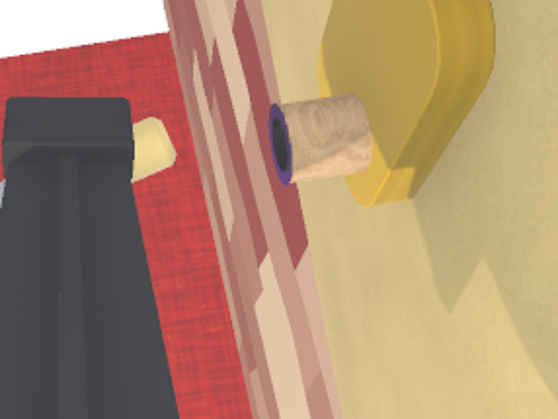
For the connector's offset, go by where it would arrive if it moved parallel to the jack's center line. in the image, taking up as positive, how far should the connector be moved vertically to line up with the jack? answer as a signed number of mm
-4.6 mm
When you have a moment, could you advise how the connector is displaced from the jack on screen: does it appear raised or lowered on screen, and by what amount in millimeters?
Raised, 4.6 mm
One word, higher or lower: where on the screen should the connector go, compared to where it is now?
lower
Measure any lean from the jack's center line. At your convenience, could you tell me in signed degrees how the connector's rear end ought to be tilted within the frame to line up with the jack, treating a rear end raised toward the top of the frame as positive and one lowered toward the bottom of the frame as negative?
+15°
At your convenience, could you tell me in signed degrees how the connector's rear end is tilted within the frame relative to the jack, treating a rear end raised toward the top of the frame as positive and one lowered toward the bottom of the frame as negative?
-15°
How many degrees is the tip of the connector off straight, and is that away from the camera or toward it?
6°, toward the camera
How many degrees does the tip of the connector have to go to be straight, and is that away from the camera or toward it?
6°, away from the camera
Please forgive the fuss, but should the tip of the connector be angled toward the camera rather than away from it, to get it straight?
No
